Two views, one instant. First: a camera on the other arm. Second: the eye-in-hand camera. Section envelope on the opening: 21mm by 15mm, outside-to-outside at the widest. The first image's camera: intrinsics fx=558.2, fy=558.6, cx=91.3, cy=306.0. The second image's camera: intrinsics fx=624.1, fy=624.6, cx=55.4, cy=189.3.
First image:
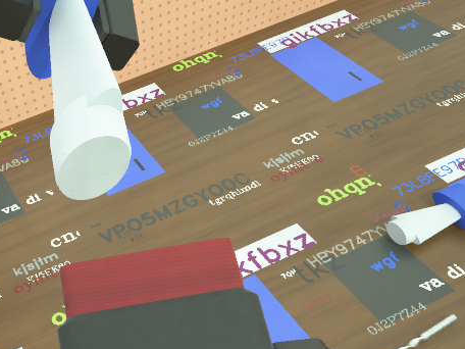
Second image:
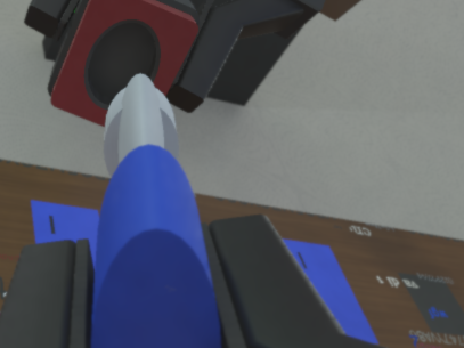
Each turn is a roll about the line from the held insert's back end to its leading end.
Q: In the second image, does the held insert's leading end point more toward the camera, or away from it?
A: away
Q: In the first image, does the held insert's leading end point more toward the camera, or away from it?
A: toward
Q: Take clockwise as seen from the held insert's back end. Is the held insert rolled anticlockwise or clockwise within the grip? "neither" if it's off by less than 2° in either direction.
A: clockwise
